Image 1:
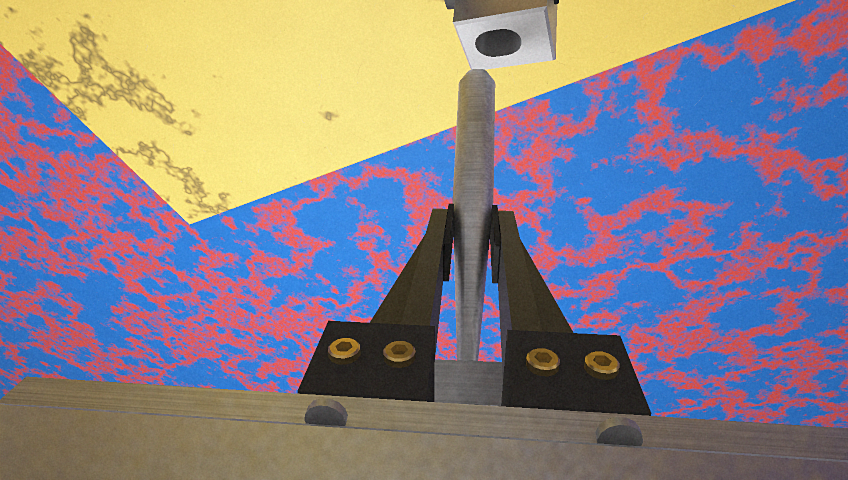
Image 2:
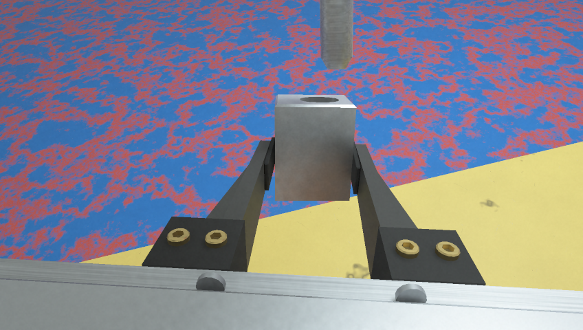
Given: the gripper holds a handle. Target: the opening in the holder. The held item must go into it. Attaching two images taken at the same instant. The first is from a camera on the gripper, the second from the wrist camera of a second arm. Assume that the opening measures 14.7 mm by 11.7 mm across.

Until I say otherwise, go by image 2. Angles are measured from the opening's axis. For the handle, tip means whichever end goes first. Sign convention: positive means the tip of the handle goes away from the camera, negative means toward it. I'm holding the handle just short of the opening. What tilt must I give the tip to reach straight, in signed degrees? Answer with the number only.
-3
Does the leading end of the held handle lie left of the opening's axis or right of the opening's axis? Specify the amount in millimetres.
5.8 mm right
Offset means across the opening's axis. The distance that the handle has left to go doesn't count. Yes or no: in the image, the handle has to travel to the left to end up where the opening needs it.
Yes
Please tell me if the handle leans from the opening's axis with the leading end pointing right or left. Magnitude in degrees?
3° right
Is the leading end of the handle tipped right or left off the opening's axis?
Right
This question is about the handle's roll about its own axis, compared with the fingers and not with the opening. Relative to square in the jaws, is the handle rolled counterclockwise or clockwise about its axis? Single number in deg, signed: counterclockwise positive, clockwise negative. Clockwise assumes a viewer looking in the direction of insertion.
5
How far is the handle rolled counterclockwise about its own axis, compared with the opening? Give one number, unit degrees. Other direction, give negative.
-10
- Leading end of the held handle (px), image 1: [477, 74]
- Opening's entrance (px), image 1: [498, 43]
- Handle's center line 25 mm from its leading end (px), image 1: [474, 141]
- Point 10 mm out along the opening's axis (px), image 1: [496, 69]
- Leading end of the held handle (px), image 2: [336, 68]
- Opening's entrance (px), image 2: [319, 99]
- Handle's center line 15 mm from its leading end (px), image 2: [336, 24]
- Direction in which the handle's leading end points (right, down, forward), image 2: [0.05, 0.92, 0.38]
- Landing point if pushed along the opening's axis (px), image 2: [334, 99]
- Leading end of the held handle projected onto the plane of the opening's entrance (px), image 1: [479, 45]
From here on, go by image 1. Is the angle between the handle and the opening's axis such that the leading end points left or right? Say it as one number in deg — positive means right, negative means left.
-3
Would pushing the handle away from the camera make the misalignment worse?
Yes
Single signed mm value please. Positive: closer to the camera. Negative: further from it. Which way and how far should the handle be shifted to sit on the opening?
1.5
